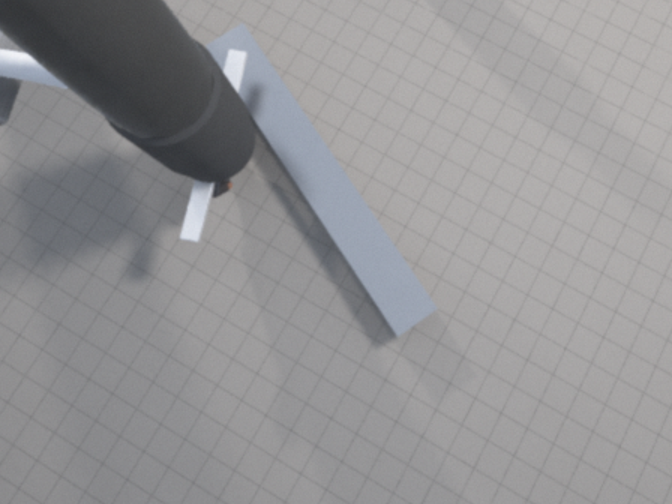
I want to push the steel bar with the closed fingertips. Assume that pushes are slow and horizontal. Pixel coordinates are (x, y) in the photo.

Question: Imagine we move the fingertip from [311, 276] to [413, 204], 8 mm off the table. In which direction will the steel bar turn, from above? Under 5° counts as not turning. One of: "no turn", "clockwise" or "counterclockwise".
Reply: counterclockwise
